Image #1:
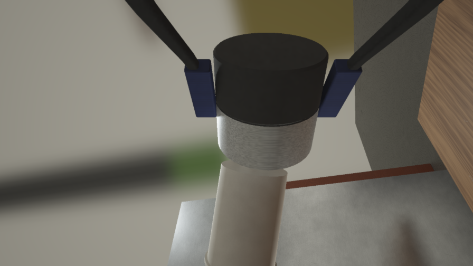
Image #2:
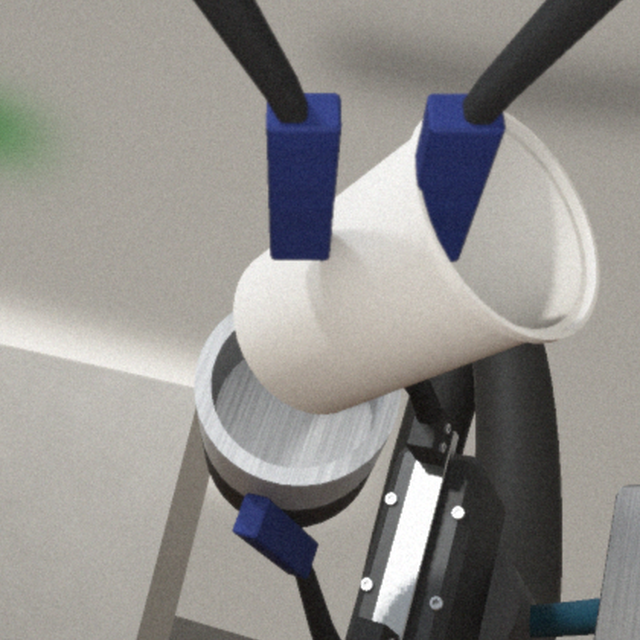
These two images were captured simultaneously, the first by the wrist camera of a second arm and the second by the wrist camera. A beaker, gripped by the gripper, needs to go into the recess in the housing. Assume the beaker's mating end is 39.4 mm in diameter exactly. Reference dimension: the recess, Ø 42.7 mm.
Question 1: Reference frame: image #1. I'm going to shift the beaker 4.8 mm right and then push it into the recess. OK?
Not yet. Swing the beaker's back end 5° right and 31° to the far side, pivoting on its tip. Then make that move, and push it straight in.
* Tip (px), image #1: (254, 167)
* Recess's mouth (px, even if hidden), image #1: (264, 138)
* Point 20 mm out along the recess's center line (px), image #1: (262, 165)
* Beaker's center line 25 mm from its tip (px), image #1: (248, 208)
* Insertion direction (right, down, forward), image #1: [0.00, -0.81, -0.59]
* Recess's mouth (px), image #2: (297, 383)
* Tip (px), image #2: (309, 328)
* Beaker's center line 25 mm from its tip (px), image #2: (380, 288)
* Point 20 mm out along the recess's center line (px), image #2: (302, 350)
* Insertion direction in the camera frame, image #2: [-0.04, 0.45, 0.89]
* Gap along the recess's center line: 21.5 mm
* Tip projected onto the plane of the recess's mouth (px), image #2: (303, 365)
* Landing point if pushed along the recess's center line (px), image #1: (255, 138)
